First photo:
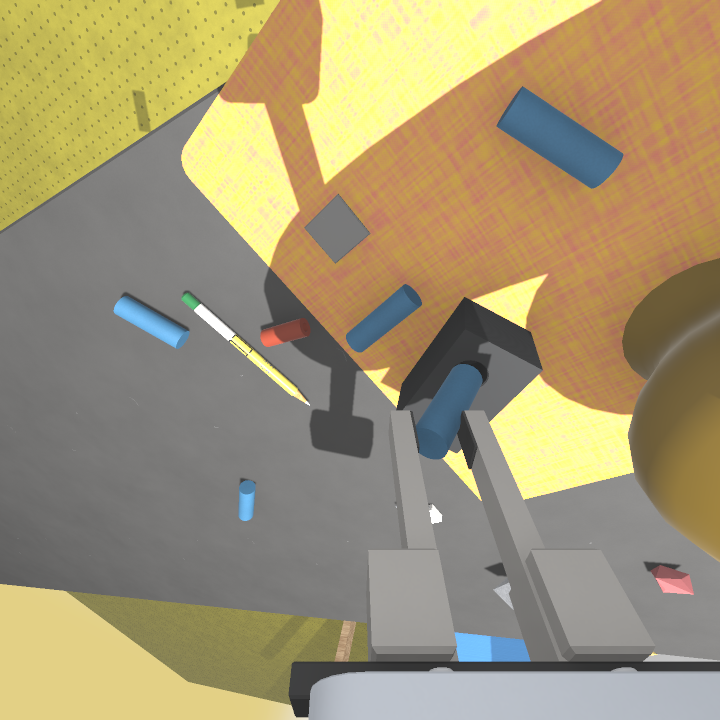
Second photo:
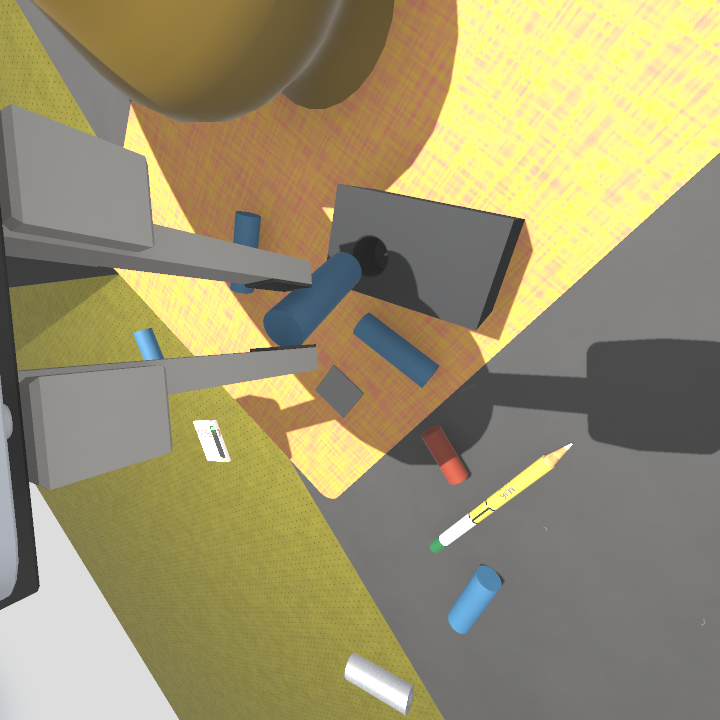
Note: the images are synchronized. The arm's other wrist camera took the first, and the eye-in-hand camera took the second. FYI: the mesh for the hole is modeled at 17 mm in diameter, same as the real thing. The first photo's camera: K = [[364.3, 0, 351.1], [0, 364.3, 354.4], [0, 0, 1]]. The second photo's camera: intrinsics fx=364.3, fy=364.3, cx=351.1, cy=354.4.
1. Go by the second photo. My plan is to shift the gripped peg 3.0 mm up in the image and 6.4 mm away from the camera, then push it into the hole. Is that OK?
No. That move goes the wrong way. Swing the gripped peg's tail end 17 deg up in the image, pivoting on its leading end. Shift the gripped peg 3.0 mm up in the image and 6.4 mm toward the camera. Then push it straight in.
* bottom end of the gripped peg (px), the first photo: (466, 377)
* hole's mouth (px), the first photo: (469, 375)
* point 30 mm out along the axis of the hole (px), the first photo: (471, 415)
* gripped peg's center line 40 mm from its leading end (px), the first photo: (435, 430)
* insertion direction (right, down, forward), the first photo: [0.24, -0.54, 0.80]
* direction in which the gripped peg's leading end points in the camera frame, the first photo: [0.52, -0.48, 0.71]
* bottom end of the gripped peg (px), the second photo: (344, 269)
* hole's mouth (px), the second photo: (369, 257)
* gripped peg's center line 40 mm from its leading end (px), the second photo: (295, 317)
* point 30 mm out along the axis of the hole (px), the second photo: (332, 264)
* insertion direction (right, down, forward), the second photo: [0.49, -0.31, 0.82]
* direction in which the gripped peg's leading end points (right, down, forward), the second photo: [0.41, -0.58, 0.71]
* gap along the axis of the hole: 11.5 mm
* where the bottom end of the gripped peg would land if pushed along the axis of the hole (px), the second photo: (357, 266)
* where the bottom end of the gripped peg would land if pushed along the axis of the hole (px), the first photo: (465, 364)
